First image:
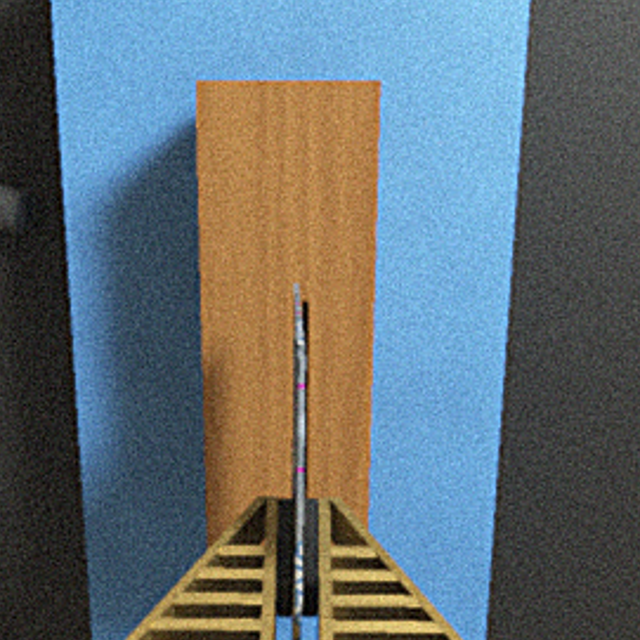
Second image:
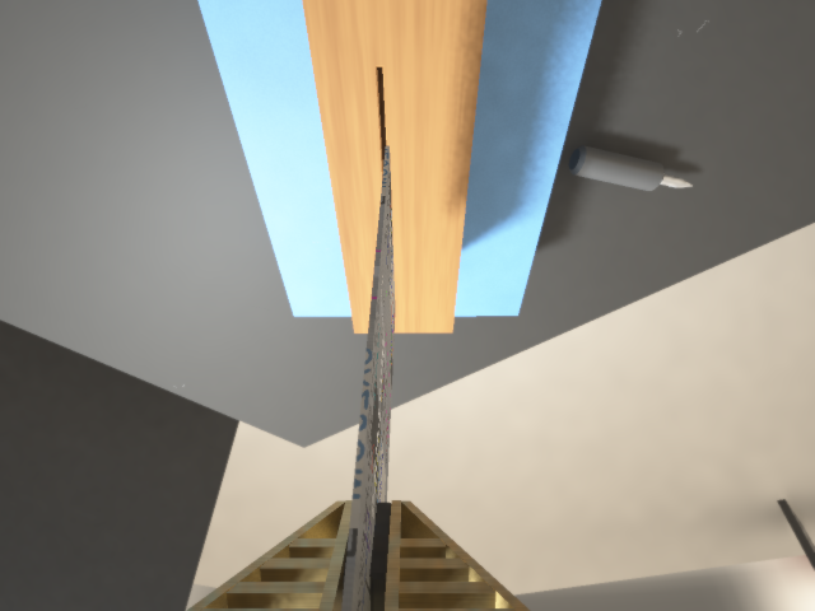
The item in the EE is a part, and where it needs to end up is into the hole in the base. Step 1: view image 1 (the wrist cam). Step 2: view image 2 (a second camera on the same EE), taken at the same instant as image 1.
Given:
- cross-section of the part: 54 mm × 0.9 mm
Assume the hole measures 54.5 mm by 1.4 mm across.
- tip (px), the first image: [294, 410]
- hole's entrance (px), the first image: [304, 415]
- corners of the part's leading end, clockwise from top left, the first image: [293, 290], [298, 290], [295, 522], [291, 522]
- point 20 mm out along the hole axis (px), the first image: [304, 437]
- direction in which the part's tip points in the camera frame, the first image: [-0.01, -0.28, 0.96]
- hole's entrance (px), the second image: [385, 168]
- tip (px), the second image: [391, 241]
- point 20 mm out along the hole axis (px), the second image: [382, 209]
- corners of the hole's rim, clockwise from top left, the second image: [377, 71], [382, 71], [390, 239], [386, 239]
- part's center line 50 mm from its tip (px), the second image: [380, 413]
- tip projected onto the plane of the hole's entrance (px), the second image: [393, 189]
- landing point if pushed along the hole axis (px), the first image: [295, 386]

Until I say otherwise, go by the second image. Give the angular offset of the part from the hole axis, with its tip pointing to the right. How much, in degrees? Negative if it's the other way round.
0

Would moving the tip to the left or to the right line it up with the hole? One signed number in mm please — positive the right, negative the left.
-2.9

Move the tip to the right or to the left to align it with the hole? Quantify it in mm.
left, 2.9 mm

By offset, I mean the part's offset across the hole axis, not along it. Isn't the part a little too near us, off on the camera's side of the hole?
No

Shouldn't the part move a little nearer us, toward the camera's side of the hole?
Yes
